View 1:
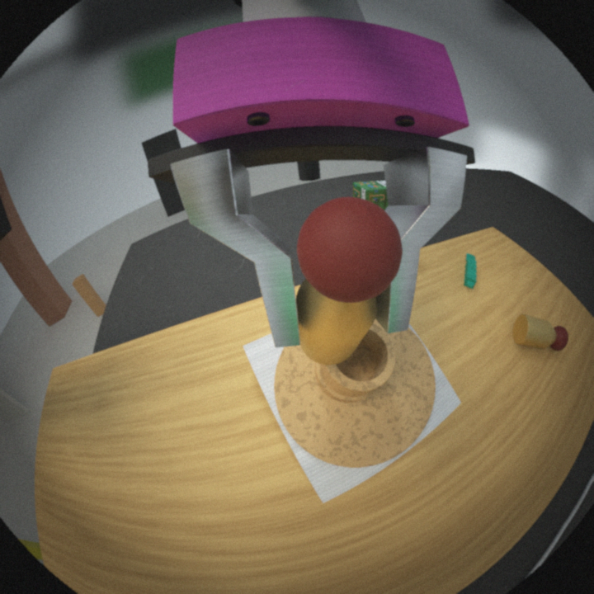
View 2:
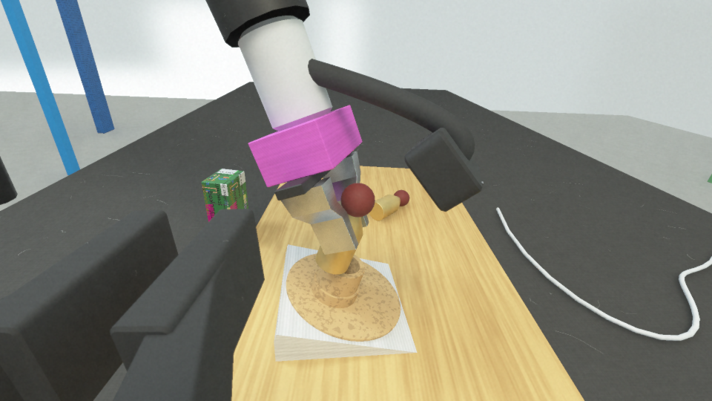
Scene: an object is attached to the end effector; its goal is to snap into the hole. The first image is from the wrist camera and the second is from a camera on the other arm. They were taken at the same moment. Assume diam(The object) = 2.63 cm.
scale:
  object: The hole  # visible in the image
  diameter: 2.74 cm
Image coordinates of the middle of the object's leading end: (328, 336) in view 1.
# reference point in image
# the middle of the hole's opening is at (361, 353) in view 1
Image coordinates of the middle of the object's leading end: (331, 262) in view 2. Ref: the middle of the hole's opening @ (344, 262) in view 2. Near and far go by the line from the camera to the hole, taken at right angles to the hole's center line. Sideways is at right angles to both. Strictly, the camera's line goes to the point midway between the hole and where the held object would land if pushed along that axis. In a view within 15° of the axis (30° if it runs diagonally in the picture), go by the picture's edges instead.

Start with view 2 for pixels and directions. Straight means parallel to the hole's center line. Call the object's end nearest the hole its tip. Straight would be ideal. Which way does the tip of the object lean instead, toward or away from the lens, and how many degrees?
Away from the lens, 3°
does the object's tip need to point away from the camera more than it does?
no
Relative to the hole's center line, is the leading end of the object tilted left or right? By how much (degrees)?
Left, 3 degrees
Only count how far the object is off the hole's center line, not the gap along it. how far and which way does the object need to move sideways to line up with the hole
9.4 mm right
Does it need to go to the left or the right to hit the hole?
right
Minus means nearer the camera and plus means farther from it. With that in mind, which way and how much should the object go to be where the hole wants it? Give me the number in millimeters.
+15.1 mm
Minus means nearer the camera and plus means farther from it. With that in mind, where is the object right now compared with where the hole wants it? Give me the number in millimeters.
-15.1 mm
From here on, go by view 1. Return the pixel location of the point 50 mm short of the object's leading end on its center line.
(344, 271)
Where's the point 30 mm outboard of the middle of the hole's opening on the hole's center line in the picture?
(382, 326)
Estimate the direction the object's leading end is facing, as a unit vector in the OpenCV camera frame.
[0.06, 0.48, 0.88]
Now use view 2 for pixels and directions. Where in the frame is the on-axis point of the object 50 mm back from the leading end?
(353, 209)
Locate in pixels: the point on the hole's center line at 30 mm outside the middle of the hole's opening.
(355, 232)
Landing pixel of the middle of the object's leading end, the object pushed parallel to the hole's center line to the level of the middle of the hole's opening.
(329, 269)
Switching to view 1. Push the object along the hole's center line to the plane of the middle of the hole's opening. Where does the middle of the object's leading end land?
(326, 342)
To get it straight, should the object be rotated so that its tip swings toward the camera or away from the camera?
Toward the camera
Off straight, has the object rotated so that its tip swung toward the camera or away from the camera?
Away from the camera
